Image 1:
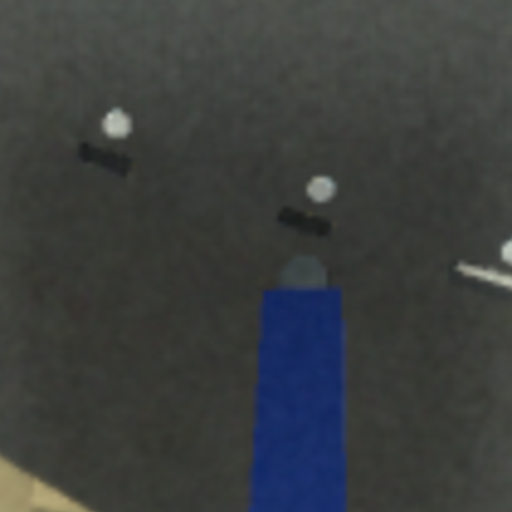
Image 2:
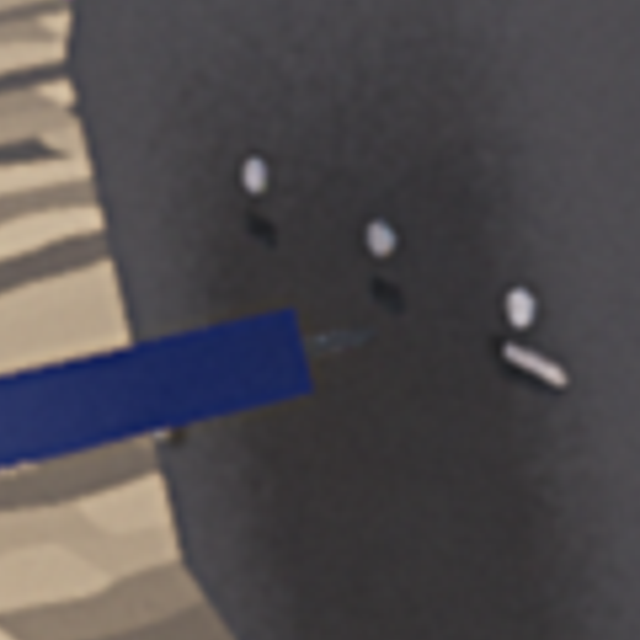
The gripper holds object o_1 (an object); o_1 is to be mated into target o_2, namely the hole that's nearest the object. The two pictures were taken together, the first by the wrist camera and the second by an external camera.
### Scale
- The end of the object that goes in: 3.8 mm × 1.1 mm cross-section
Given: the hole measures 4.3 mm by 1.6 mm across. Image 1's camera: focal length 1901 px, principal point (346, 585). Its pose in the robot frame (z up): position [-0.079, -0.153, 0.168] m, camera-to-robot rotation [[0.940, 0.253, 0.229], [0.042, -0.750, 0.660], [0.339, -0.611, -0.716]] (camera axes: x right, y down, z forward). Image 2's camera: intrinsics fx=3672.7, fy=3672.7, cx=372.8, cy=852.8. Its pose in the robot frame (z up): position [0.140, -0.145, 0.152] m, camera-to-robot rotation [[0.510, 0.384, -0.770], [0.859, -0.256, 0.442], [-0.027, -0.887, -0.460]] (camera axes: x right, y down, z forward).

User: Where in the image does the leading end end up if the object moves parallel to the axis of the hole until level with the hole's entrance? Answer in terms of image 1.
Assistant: (306, 246)
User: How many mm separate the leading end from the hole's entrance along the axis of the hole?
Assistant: 2 mm
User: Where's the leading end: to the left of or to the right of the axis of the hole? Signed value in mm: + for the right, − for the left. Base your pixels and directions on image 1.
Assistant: 0
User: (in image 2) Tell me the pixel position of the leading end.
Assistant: (370, 333)
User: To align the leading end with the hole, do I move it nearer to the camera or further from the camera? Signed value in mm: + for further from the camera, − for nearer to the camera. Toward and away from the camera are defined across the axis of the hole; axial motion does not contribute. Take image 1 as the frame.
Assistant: -2
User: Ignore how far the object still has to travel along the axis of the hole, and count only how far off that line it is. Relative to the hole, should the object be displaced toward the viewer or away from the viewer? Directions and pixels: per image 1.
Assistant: Toward the viewer
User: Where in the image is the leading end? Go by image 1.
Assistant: (305, 258)
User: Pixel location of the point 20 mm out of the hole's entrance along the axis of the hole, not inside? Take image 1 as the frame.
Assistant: (289, 396)
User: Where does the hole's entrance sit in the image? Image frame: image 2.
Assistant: (385, 295)
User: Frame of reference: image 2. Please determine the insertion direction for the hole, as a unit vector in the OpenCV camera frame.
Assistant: [0.86, -0.26, 0.44]
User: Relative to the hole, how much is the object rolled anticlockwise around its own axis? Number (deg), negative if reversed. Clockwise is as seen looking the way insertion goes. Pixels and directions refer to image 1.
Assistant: 22
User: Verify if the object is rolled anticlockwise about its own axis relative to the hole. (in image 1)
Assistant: Yes
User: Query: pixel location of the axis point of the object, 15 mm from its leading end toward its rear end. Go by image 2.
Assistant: (169, 382)
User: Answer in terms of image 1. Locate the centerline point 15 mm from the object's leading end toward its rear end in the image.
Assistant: (302, 388)
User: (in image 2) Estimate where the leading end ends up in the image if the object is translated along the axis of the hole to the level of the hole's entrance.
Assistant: (392, 329)
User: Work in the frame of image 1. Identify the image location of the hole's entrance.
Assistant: (305, 224)
